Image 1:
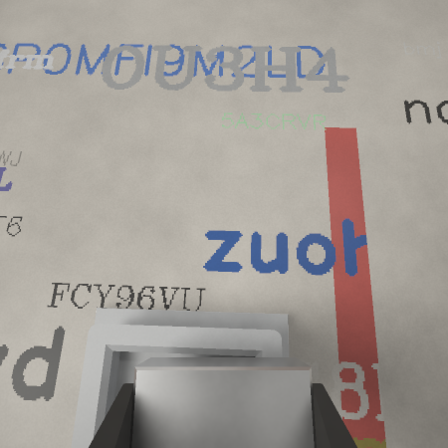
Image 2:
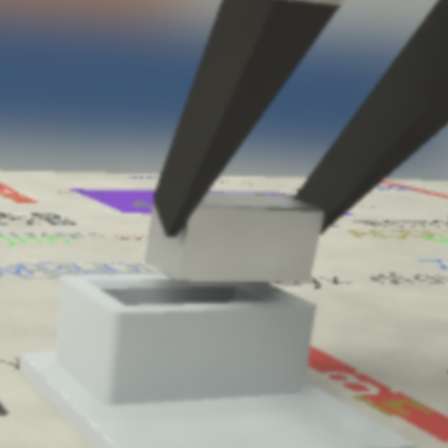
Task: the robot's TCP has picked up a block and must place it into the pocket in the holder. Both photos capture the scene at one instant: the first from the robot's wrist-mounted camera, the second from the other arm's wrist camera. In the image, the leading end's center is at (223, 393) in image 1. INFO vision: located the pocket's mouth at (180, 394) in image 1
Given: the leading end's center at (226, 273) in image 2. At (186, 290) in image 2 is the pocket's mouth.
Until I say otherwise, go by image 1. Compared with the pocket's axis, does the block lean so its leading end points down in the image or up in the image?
up
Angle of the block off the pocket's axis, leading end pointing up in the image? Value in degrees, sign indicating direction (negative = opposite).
2
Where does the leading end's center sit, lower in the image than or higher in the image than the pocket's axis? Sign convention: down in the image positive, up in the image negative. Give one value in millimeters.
-0.9
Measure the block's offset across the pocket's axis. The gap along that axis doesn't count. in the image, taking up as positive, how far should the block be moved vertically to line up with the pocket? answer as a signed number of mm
-0.9 mm
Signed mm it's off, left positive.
-13.4 mm
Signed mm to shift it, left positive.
13.4 mm
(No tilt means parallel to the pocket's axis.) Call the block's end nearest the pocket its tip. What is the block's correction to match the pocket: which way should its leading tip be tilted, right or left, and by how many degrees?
Right, 2 degrees
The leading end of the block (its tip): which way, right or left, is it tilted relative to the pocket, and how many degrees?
Left, 2°
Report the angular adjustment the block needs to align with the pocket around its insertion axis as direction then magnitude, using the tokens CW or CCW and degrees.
CW 2
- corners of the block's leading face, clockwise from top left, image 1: (153, 359), (292, 359), (296, 429), (149, 429)
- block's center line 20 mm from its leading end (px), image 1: (223, 411)
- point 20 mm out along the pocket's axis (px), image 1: (168, 407)
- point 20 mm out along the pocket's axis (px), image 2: (194, 221)
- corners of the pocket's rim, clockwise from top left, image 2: (95, 282), (236, 279), (278, 299), (129, 303)
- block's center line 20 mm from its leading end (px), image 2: (238, 205)
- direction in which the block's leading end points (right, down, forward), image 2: [-0.11, 0.94, 0.31]
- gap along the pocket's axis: 4.5 mm
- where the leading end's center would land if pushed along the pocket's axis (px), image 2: (224, 288)
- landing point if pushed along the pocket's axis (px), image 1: (223, 391)
